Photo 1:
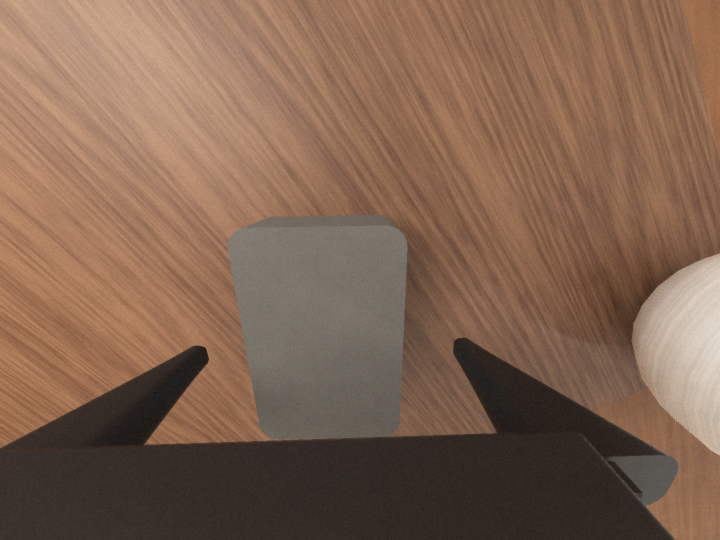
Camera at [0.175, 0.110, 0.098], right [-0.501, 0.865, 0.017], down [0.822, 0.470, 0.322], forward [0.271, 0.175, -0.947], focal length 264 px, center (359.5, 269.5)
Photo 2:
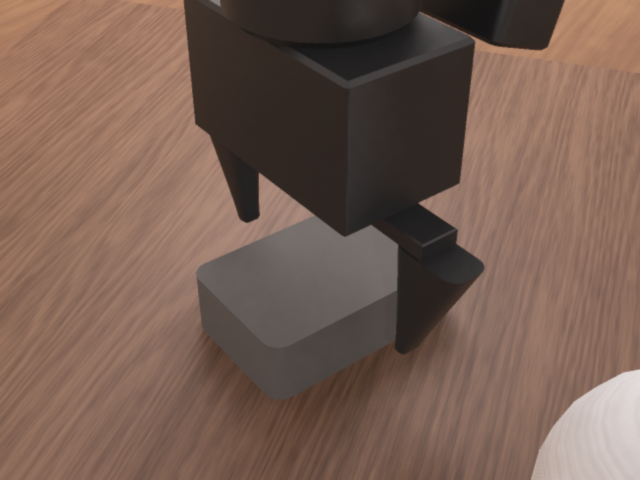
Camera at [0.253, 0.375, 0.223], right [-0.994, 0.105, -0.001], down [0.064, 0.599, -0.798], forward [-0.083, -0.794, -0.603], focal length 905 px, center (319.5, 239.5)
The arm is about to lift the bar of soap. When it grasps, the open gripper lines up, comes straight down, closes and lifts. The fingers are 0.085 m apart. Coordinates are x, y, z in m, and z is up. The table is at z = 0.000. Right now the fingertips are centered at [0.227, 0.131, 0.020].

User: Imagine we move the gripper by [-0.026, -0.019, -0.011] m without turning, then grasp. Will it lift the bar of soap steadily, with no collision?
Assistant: Yes

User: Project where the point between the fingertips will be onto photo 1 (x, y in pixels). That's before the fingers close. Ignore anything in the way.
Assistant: [320, 251]

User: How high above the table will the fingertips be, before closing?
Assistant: 0.010 m

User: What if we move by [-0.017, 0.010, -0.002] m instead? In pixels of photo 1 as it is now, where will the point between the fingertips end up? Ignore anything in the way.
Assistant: [379, 321]
